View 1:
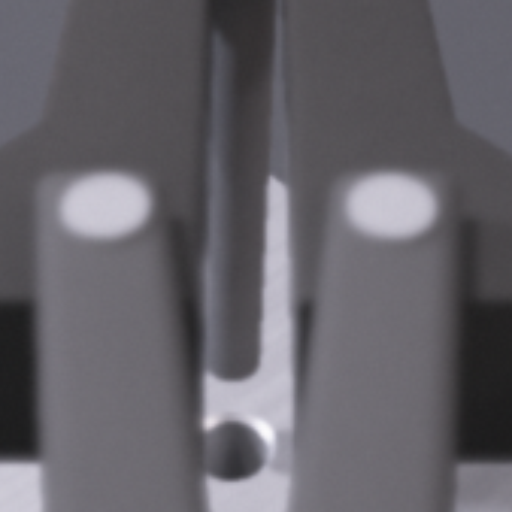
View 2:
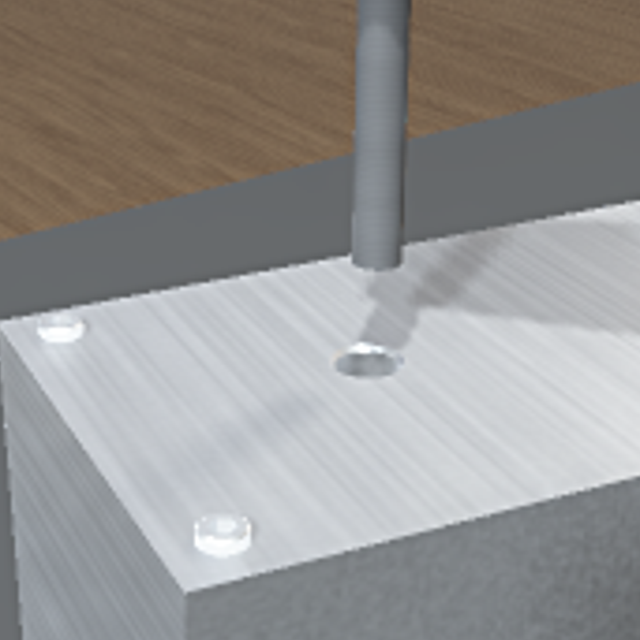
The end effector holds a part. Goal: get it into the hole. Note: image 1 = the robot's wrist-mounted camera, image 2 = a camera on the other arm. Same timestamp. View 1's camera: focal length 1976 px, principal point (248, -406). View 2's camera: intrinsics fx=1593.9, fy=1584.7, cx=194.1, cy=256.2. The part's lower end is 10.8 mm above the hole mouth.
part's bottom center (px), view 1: (232, 359)
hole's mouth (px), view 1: (232, 446)
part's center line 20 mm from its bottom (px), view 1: (238, 169)
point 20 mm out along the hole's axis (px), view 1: (231, 267)
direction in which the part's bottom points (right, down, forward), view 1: [-0.03, 0.90, 0.42]
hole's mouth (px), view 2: (366, 361)
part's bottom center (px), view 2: (376, 261)
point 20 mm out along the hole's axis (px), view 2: (370, 170)
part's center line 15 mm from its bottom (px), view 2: (381, 111)
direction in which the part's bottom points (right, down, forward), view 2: [0.02, 0.93, 0.36]
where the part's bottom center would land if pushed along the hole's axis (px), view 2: (374, 361)
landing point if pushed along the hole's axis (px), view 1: (232, 454)
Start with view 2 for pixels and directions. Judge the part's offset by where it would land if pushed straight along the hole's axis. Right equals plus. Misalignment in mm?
1 mm
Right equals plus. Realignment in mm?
-1 mm
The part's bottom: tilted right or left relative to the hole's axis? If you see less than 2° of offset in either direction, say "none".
none
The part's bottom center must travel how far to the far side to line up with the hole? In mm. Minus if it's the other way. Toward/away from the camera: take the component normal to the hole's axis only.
0
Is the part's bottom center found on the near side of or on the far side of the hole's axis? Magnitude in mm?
0 mm
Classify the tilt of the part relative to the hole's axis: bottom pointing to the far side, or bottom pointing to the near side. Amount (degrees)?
near side, 2°
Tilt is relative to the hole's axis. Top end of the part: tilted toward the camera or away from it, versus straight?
Away
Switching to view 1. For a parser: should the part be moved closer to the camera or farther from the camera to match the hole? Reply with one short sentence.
It should be moved farther from the camera.
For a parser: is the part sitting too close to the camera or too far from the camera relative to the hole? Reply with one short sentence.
It is too close to the camera.
